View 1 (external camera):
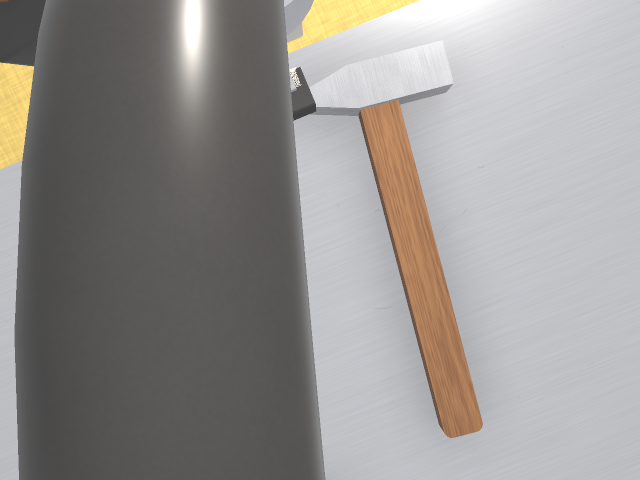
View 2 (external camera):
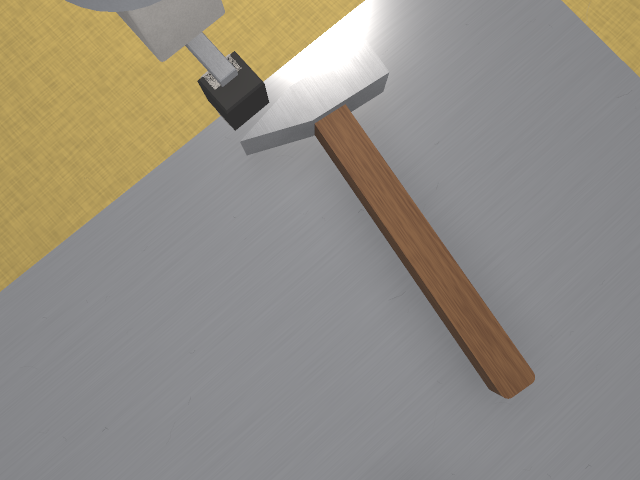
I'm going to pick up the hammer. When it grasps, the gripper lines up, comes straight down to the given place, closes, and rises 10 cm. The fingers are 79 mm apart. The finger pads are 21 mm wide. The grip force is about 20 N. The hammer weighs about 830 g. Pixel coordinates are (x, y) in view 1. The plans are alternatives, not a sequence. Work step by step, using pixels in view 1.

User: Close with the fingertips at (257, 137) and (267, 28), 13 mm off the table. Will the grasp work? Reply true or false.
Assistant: Way in: clear.
Between the pads: nothing. They close 4 mm to the side of it.
Answer: false

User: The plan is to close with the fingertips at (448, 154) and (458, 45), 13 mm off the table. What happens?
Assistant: Way in: clear.
The fingers overlap it by 18 mm from their tips.
They meet a corner or a slope.
That's too steep for friction to hold.
Answer: It slips out as the fingers close.
